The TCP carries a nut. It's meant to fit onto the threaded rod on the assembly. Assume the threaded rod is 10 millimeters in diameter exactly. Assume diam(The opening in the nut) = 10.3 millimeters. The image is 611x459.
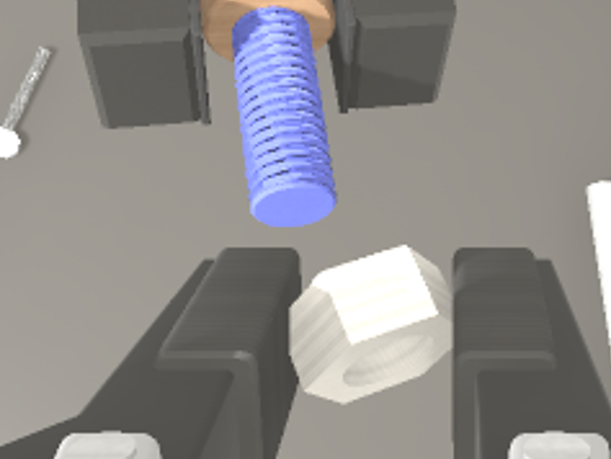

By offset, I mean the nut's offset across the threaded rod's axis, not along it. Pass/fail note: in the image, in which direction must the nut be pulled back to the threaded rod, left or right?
Left
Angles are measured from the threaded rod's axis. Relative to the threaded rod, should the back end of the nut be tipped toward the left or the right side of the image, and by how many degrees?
Toward the left side, 13 degrees
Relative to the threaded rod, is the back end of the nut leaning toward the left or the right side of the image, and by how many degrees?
Toward the right side, 13 degrees
